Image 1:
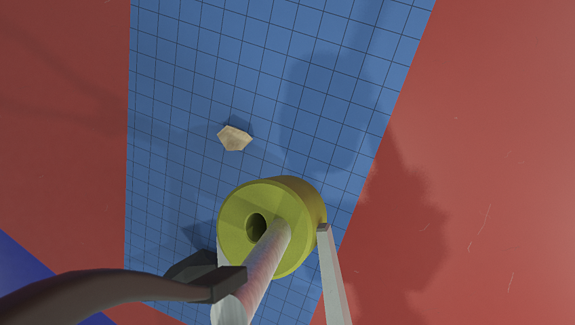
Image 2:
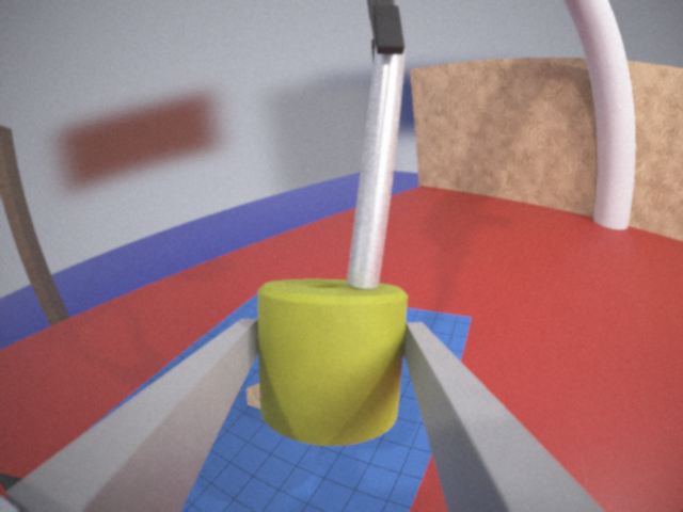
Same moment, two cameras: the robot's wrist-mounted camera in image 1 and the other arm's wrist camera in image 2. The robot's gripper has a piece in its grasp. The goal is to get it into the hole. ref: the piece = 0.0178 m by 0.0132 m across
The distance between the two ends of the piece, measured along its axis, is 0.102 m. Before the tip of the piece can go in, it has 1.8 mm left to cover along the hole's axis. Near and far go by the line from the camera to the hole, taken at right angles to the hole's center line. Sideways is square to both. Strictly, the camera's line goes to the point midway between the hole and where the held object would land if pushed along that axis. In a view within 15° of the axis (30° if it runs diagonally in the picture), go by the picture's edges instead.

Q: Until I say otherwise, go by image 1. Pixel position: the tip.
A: (280, 232)
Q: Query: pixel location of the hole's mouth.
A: (255, 227)
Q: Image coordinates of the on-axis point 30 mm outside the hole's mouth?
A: (237, 237)
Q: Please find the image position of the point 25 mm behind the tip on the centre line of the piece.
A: (272, 246)
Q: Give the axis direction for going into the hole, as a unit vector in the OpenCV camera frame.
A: [0.25, -0.02, 0.97]
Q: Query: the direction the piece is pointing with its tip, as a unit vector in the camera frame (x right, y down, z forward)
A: [0.16, -0.12, 0.98]
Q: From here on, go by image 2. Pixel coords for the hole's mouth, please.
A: (324, 285)
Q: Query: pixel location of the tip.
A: (362, 283)
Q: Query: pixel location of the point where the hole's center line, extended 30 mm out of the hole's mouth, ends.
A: (327, 214)
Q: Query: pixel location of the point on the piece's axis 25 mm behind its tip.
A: (370, 223)
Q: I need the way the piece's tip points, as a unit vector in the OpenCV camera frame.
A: [-0.12, 0.98, 0.13]
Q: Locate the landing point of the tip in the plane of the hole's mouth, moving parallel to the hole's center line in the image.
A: (362, 287)
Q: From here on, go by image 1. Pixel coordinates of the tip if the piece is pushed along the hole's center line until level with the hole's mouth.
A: (281, 232)
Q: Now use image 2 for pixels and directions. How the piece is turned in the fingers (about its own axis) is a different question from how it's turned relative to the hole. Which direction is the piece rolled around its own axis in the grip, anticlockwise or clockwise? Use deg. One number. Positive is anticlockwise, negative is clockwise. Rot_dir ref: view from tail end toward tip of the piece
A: 0
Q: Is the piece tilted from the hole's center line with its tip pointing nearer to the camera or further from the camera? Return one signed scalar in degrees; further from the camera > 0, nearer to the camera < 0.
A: 6
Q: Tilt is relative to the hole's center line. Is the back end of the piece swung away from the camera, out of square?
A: No
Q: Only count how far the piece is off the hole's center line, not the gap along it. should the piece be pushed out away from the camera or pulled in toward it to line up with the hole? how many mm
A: pushed out away from the camera, 4 mm
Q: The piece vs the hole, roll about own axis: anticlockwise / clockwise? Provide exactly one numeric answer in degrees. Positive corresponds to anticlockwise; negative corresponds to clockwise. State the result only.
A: 7
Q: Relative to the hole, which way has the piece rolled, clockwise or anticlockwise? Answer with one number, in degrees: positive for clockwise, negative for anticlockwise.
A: -7
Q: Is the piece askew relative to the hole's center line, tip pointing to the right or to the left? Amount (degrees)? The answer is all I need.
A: 5° left
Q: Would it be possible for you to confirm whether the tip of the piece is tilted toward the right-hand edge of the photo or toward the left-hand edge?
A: It is tilted toward the left-hand edge.
